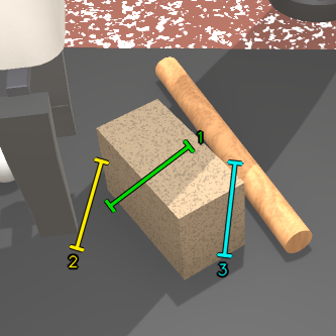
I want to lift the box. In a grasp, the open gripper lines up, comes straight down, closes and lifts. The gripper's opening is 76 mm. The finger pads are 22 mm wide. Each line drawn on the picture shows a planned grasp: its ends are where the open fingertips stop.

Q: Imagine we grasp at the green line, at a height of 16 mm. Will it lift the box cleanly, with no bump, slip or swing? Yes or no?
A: Yes
